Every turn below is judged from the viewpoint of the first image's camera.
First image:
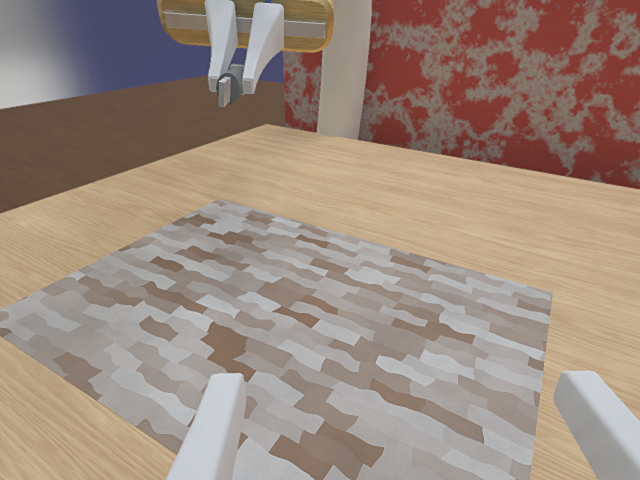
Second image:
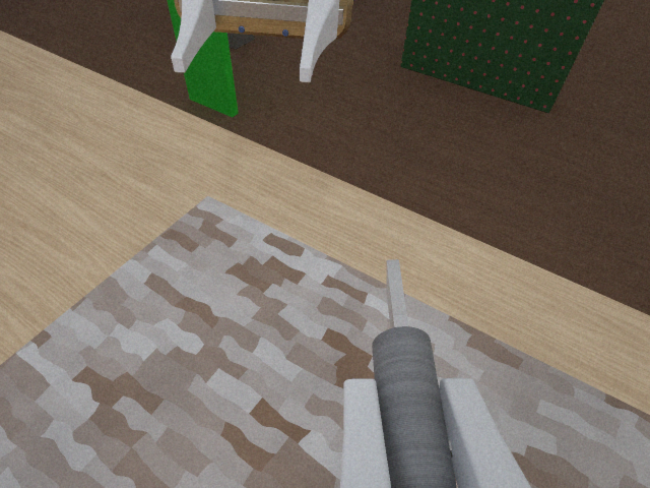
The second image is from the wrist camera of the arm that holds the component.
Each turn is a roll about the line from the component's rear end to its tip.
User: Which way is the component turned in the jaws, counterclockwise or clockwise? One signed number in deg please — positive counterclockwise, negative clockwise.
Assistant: -4.9
